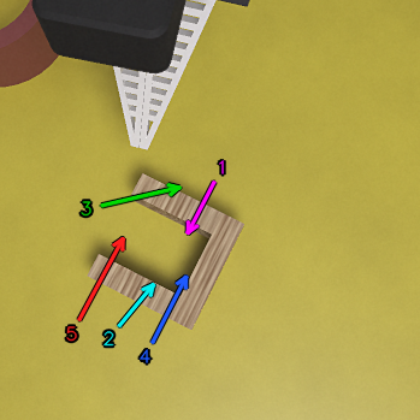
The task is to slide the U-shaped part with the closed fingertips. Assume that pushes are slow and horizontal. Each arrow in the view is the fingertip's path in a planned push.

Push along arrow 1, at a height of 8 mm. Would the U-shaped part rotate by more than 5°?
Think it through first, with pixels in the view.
The push goes from (214, 182) to (188, 232).
In the view, it goes mostly down.
The center of mass is at (176, 256).
The push's line passes through the center of mass.
Pushing down, through the center of mass, slides it with almost no turn.
Answer: No.
